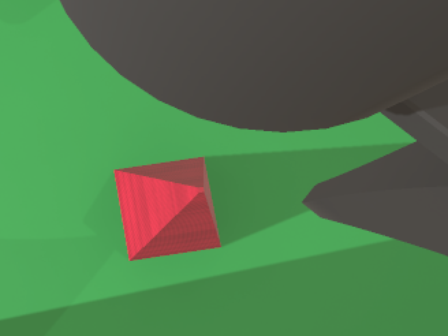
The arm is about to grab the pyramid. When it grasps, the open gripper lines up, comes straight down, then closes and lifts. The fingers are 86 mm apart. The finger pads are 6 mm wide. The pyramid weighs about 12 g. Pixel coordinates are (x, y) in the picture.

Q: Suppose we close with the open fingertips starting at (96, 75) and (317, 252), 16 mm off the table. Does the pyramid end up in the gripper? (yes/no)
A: no
